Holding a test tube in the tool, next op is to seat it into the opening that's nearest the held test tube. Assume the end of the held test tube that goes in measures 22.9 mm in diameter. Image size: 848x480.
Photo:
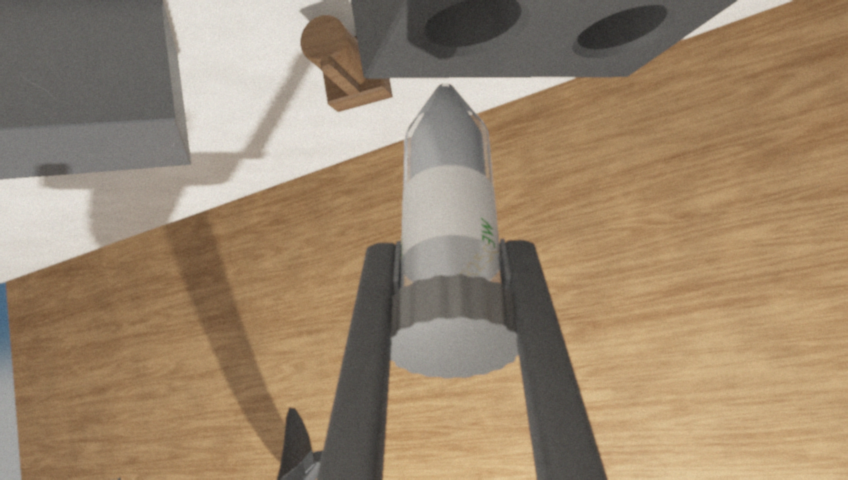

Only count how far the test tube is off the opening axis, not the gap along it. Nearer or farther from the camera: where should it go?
nearer
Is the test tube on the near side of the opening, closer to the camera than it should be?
No
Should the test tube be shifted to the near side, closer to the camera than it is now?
Yes
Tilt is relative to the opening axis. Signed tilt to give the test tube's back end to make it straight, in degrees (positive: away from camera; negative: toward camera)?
+29°
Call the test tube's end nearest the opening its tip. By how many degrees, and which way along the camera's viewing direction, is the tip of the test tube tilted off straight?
29° away from the camera
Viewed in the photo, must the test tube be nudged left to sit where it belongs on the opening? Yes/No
No
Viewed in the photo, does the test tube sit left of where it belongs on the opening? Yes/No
Yes
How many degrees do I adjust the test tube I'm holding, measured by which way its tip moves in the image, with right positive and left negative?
-5°
